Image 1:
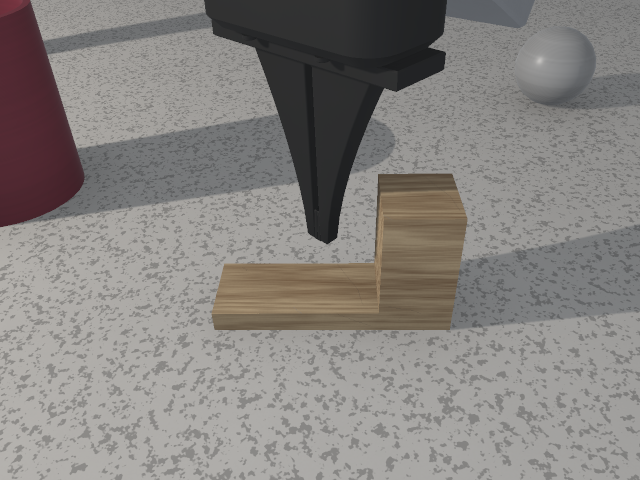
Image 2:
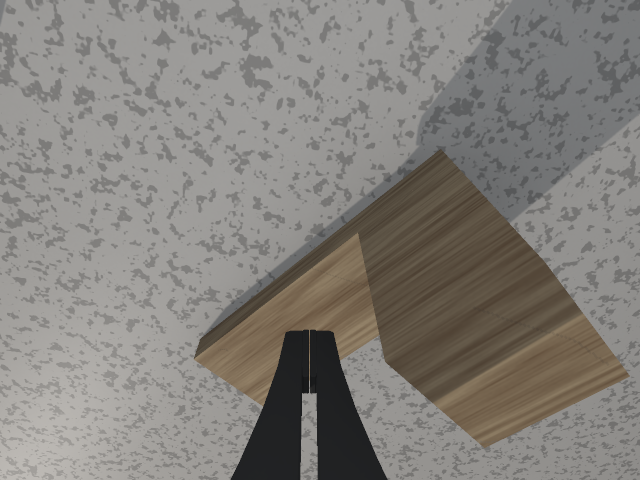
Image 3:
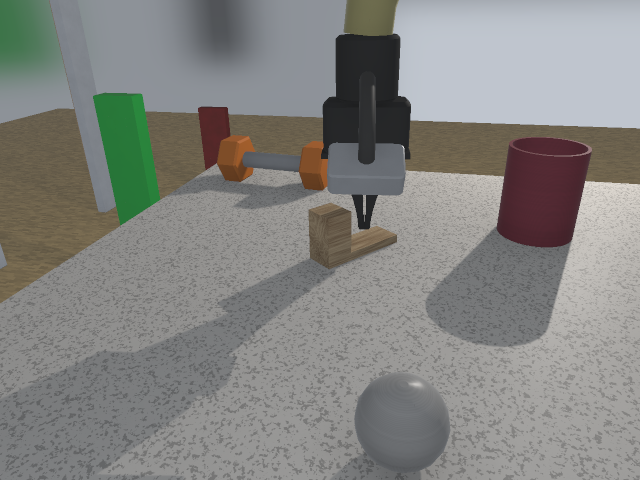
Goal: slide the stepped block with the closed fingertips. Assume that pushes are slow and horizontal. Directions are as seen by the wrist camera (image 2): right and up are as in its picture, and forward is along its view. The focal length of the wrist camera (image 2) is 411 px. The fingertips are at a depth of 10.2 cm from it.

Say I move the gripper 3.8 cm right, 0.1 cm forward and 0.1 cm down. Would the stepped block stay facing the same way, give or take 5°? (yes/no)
no

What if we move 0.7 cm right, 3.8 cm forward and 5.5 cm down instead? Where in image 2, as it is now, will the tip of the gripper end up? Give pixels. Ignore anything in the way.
(334, 474)

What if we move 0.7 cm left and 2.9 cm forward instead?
(290, 316)
